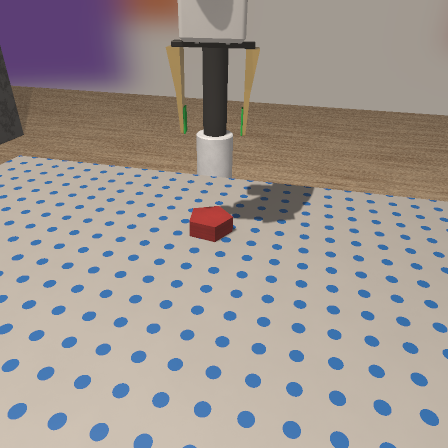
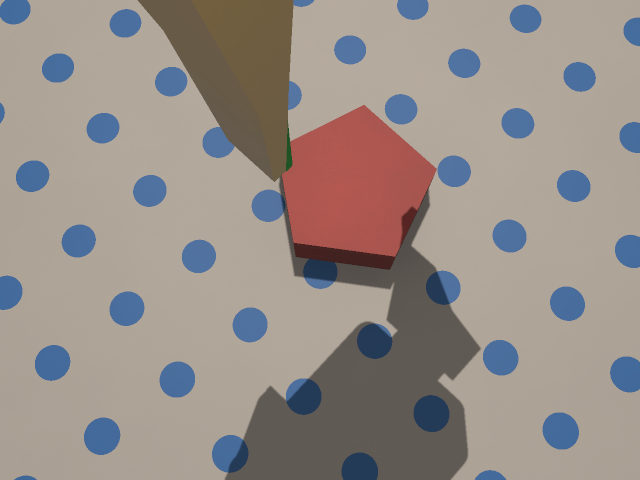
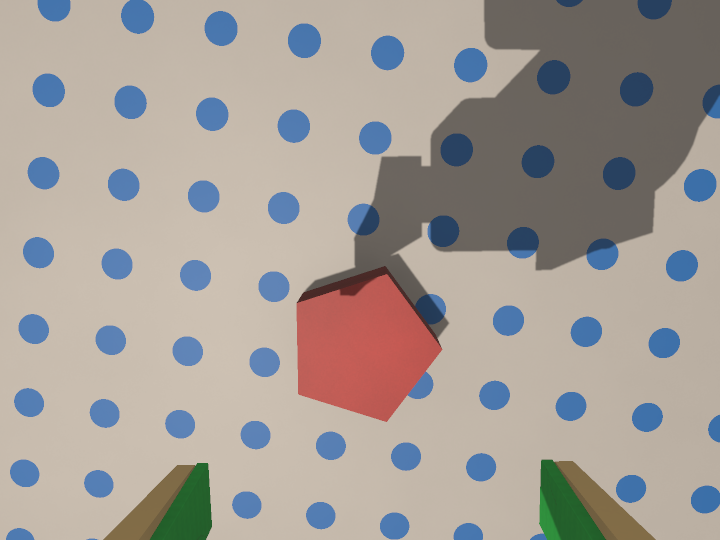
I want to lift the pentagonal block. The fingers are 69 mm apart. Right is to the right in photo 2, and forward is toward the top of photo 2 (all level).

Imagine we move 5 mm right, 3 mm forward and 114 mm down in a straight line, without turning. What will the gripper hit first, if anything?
Nothing
